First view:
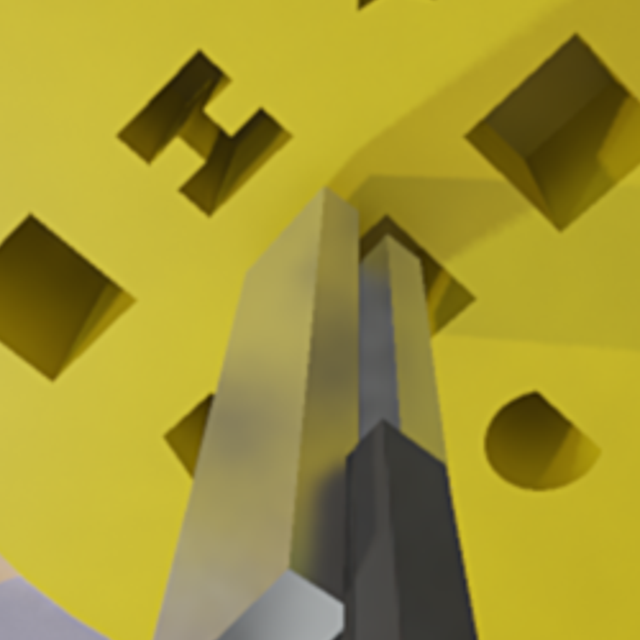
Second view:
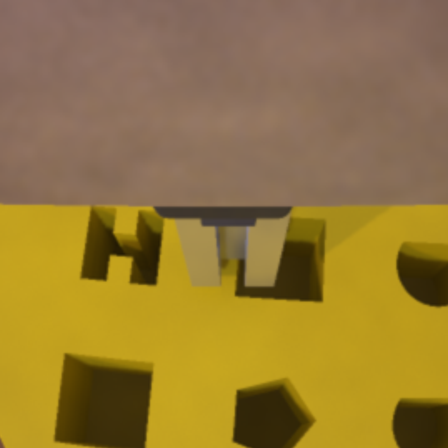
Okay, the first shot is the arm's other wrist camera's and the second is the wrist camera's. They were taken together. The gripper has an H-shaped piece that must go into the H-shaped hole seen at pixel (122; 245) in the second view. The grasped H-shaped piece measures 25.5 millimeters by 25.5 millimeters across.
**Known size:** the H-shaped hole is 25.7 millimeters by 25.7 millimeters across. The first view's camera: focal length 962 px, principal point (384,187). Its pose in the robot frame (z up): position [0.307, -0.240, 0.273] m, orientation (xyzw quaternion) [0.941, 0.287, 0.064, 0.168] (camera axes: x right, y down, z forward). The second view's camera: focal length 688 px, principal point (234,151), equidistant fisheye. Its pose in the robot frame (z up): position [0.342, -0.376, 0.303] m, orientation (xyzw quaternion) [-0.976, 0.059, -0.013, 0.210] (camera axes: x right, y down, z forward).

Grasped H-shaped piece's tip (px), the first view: (332,266)
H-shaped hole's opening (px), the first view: (204,136)
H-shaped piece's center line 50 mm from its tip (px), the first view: (324,402)
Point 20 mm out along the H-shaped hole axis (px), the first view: (188,169)
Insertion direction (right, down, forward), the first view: [-0.02, -0.35, 0.94]
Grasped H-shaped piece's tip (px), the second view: (232,247)
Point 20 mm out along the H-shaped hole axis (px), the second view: (112,226)
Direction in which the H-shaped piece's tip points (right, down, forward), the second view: [0.00, 0.41, 0.91]
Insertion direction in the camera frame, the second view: [0.00, 0.41, 0.91]
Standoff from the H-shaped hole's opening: 7.3 mm
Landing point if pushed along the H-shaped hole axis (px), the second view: (232,253)
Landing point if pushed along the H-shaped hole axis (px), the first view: (333,251)

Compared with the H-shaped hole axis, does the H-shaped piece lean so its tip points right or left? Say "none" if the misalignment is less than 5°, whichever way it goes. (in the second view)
none

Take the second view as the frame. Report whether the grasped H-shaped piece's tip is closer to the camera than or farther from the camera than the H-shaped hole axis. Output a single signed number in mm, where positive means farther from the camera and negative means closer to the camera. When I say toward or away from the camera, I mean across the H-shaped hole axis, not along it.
-13.2

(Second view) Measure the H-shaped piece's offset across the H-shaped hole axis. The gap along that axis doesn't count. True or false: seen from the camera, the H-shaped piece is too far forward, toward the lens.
True

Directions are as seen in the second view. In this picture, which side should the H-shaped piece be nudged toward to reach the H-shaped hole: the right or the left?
It should be nudged toward the left.

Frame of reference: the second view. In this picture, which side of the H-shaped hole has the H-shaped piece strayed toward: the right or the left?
It has strayed toward the right.

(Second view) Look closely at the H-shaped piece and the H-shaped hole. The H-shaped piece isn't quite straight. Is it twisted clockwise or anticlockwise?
anticlockwise

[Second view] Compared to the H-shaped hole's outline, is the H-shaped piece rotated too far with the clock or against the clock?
against
